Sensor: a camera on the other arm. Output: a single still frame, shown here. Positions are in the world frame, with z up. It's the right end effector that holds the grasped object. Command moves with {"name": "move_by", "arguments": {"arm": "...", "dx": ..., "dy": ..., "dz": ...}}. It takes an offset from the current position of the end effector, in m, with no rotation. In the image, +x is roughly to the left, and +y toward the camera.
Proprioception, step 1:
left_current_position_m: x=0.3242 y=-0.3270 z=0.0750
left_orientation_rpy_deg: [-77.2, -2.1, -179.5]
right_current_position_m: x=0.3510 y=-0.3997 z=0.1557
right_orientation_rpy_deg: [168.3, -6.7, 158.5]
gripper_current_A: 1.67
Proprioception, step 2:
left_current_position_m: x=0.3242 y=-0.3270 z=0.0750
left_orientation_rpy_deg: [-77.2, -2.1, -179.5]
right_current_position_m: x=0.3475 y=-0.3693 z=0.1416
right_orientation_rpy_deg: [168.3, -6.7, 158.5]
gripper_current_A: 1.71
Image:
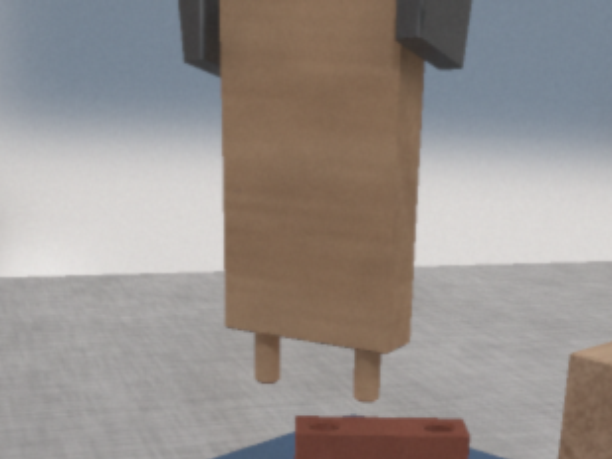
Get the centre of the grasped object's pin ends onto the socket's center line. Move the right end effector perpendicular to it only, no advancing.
{"name": "move_by", "arguments": {"arm": "right", "dx": -0.0136, "dy": 0.0057, "dz": 0.0000}}
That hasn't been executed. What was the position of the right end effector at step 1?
x=0.3510 y=-0.3997 z=0.1557
